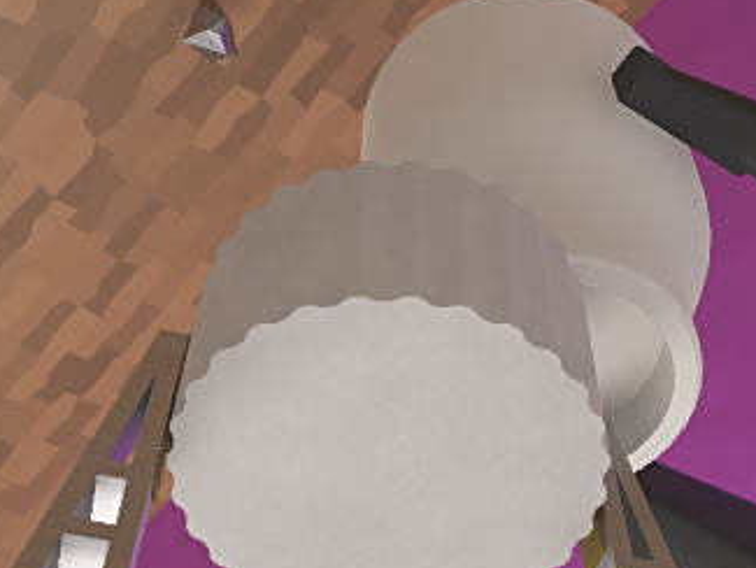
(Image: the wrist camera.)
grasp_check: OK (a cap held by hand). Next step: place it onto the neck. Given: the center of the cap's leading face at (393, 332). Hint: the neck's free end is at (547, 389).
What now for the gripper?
Shift the cap 17.3 mm right and 9.4 mm farther from the camera. Then slide it straight on.
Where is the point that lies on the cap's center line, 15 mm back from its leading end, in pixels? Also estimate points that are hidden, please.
(391, 416)
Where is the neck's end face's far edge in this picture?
(547, 497)
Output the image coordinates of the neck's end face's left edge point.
(399, 396)
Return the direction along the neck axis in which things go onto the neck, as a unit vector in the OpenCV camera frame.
[-0.01, -0.65, 0.76]
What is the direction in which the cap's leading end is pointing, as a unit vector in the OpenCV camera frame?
[-0.01, -0.65, 0.76]
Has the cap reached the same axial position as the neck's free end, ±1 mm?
yes
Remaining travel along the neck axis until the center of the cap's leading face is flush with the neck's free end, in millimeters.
0.1 mm
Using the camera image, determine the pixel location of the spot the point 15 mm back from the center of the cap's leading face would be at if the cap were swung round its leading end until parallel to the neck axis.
(391, 416)
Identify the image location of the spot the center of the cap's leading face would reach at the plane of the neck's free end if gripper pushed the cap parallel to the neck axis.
(393, 331)
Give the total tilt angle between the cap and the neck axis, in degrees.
0
